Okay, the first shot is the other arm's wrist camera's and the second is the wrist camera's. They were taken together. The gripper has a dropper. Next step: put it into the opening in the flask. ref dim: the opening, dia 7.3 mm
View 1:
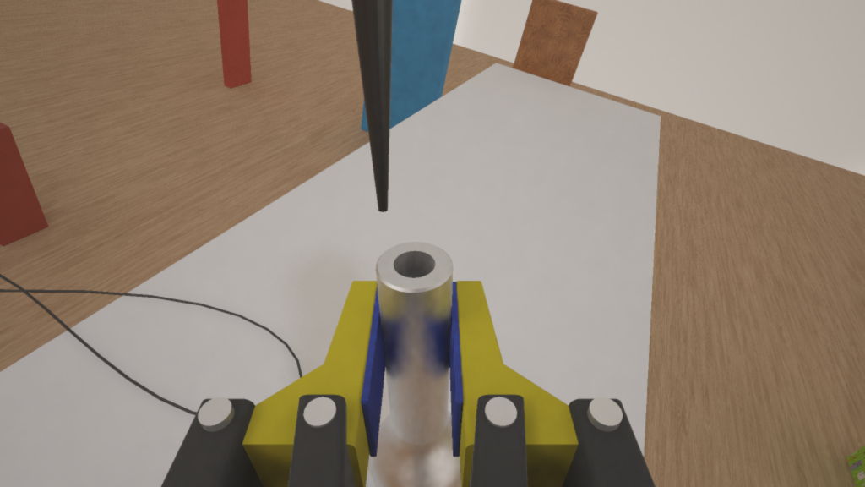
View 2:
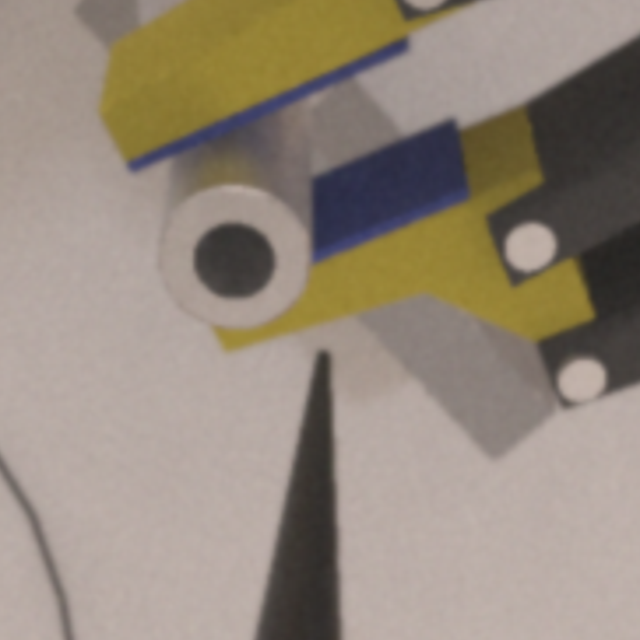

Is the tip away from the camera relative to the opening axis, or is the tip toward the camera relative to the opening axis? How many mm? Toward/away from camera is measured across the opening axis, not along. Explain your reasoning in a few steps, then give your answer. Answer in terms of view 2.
View 2: tip at [323, 357], opening at [234, 261]
View 1: tip at [383, 209], opening at [414, 263]
Let g be the gap along the axis, d the offset away from view 2's camera, and s the offset to the right in view 2
s ≈ 7.8 mm
In view 2 it looks 6.9 mm out along the axis: 0.44 g + 0.9 d - 0.05 s = 6.9
In view 1 it looks 7.8 mm out along the axis: 0.76 g + 0.31 d - 0.56 s = 7.8
Solving: g = 15.9 mm, d = 0.3 mm
=> Away, 0.3 mm

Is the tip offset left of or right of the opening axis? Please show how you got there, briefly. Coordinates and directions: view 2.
Tip at [323, 357], opening at [234, 261]
Gap along the axis ≈ 15.7 mm
Pushed straight in, it lands at [322, 269]
Its miss has a component of 88.7 px right
Scale that way ≈ 11.39 px/mm
Offset = 88.7 / 11.39 = 7.8 mm
=> Right

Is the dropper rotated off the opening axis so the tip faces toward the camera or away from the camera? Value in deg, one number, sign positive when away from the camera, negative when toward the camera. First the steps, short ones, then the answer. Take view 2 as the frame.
If it were straight, the dropper would be seen about 29° from end-on
It's seen about 29° from end-on
Its back end leans 29 - 29 = 0°
=> 0
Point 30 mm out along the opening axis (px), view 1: [409, 92]
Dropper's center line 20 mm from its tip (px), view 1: [375, 61]
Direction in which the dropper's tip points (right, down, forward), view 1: [-0.02, 0.82, 0.57]
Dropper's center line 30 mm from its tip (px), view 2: [305, 567]
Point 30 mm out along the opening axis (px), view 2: [221, 440]
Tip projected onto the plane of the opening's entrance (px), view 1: [389, 290]

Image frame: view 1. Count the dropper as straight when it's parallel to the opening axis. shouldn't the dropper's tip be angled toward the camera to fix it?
no

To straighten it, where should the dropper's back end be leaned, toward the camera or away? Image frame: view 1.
It should be leaned toward the camera.
